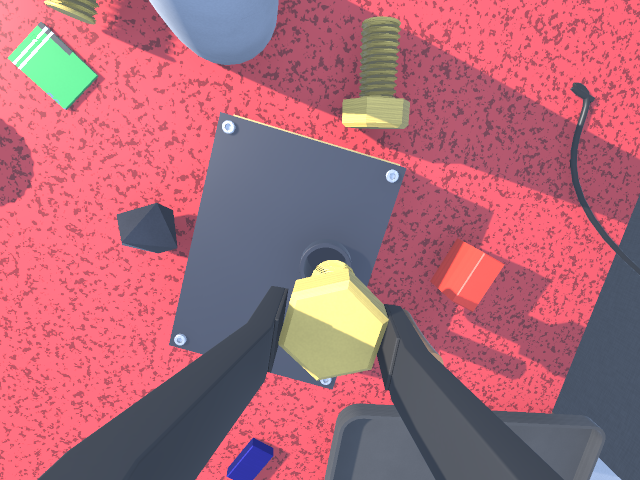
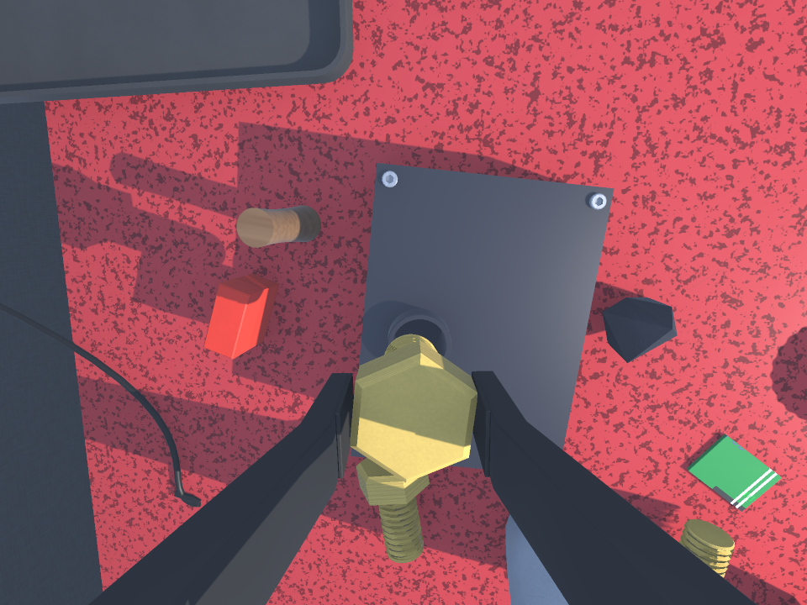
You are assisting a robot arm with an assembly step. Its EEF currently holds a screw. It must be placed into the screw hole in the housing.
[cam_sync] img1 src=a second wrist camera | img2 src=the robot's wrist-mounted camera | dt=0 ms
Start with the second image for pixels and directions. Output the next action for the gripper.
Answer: Shift the screw 4 mm right. Then push it straight in.

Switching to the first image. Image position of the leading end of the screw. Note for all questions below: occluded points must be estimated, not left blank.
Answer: (333,280)

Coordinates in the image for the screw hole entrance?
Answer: (325,269)

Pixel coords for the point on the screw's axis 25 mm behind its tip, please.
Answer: (332,302)

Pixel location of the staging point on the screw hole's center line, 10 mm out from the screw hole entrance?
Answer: (325,275)

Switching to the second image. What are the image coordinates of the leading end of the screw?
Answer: (410,359)

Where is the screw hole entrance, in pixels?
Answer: (419,345)

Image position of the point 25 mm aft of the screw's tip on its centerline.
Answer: (411,385)

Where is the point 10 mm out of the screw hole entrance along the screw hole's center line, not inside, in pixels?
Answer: (420,353)

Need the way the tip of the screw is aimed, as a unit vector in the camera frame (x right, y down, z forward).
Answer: [0.00, -0.20, 0.98]

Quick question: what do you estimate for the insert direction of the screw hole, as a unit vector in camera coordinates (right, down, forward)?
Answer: [0.01, -0.21, 0.98]

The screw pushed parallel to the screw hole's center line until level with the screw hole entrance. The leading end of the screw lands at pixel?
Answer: (410,346)

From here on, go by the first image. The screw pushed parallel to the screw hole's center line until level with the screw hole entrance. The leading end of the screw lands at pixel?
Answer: (332,269)
